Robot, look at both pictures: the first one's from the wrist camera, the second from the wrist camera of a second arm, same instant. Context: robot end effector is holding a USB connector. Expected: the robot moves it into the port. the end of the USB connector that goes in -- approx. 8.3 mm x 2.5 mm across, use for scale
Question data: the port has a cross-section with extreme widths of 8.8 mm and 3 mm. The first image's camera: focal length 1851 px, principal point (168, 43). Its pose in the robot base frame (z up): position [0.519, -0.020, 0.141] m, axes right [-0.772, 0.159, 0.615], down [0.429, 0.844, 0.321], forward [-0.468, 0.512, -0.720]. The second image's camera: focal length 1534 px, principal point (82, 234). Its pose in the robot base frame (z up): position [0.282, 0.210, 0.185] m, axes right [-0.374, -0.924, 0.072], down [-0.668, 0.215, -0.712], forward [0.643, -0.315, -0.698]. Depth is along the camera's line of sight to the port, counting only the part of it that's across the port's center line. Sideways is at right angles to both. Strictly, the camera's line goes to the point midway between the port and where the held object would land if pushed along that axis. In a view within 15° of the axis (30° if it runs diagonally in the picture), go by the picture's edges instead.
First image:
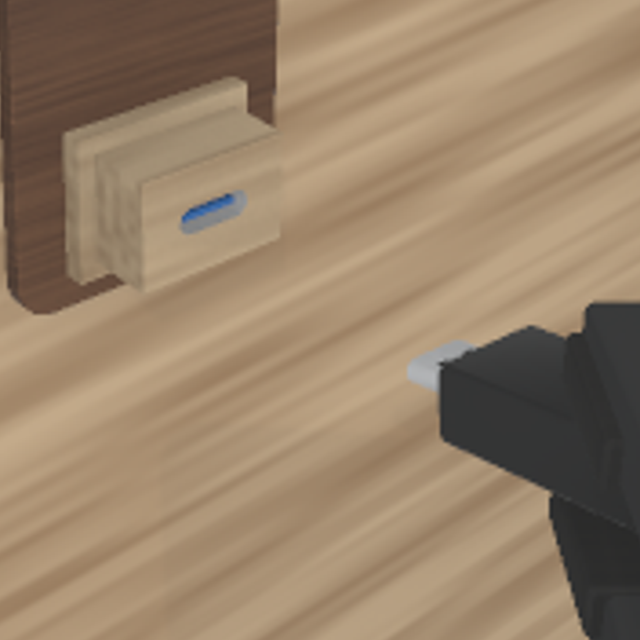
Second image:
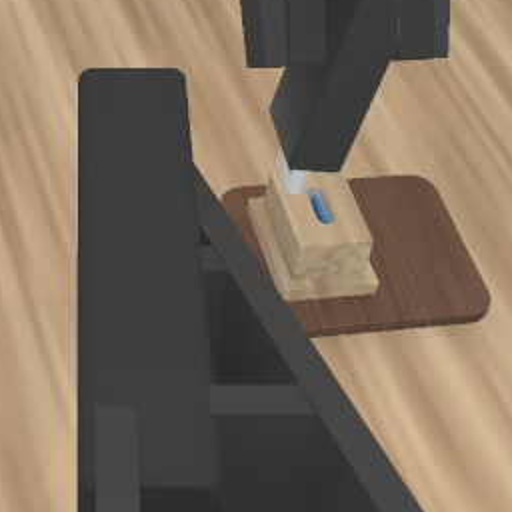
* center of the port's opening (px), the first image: (213, 212)
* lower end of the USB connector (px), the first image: (433, 359)
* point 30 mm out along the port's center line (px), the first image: (423, 341)
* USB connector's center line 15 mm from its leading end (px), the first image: (548, 407)
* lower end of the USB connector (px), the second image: (288, 176)
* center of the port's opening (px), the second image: (320, 205)
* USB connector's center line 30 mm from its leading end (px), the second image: (356, 15)
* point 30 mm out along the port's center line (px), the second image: (356, 62)
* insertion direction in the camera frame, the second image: [-0.07, 0.71, 0.70]
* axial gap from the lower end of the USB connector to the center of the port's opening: 0.0196 m
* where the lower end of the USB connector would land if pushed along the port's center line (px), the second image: (267, 267)
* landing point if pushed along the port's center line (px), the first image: (305, 279)
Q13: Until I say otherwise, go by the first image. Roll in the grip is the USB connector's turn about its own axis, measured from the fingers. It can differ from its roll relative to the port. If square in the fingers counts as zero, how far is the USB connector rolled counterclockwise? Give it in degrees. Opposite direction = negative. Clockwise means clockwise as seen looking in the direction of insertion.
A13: -2
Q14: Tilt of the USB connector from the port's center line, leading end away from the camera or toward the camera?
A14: away
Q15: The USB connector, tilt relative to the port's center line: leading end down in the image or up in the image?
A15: down
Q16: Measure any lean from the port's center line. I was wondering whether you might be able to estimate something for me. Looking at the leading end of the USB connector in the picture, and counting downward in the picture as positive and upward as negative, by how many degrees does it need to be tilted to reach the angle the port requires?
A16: -7°
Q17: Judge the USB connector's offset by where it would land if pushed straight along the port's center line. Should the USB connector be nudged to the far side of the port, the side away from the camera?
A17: No
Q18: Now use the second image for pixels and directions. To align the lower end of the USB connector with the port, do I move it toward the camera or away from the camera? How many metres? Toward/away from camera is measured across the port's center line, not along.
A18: away, 0.0172 m
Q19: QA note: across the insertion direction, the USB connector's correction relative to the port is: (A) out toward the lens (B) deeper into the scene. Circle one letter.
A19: B
